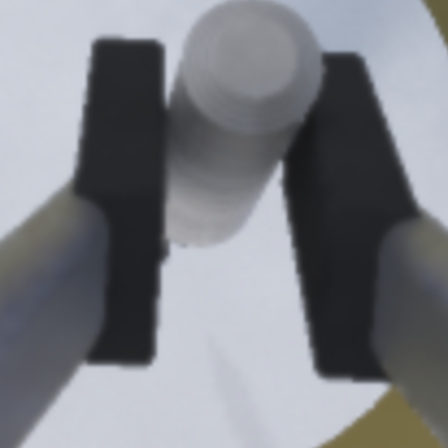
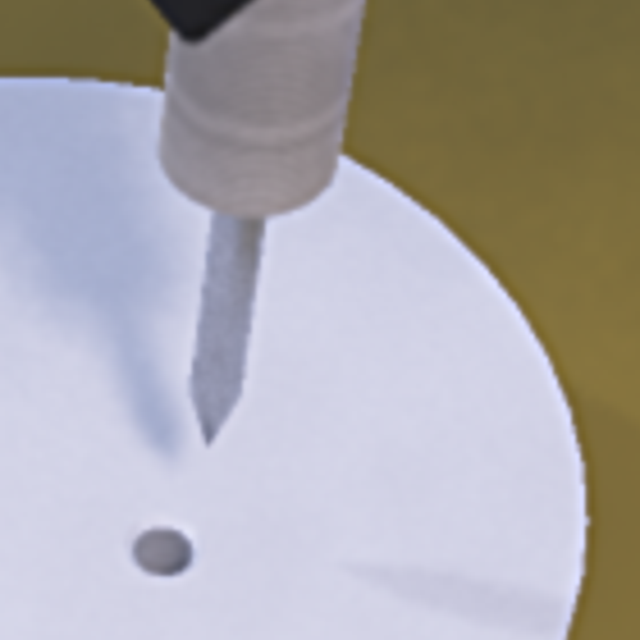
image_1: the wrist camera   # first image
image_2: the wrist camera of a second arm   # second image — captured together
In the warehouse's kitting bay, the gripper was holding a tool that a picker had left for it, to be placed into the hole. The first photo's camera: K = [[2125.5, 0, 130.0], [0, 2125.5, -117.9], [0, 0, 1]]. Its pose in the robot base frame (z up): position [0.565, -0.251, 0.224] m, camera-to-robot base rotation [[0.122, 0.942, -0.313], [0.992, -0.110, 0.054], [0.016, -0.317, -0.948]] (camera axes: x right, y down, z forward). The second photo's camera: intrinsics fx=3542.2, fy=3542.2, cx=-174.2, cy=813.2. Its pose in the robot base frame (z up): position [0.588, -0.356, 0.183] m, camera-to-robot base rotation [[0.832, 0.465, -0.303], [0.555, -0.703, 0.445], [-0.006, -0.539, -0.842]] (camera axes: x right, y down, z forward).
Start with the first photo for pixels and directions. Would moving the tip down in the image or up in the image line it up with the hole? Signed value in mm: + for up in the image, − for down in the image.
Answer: 0.6
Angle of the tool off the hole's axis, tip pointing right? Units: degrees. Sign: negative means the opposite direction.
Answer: -2
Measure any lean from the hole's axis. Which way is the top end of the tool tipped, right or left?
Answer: It's tipped right.
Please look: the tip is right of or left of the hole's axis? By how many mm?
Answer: right, 2.4 mm
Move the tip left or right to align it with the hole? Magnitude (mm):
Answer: left, 2.4 mm
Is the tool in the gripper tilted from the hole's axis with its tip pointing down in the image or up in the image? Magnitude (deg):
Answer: down, 1 deg
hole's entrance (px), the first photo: (152, 246)
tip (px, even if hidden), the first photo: (180, 239)
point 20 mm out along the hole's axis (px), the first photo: (158, 211)
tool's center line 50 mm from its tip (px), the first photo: (231, 116)
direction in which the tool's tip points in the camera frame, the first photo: [-0.05, 0.34, 0.94]
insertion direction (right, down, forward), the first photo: [-0.02, 0.32, 0.95]
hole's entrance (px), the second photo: (164, 545)
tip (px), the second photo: (208, 442)
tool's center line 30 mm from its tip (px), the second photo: (262, 47)
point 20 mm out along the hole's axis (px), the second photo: (191, 321)
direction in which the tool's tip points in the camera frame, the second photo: [0.00, 0.57, 0.82]
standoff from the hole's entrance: 7.9 mm
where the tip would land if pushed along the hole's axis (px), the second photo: (196, 526)
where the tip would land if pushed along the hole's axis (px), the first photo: (177, 252)
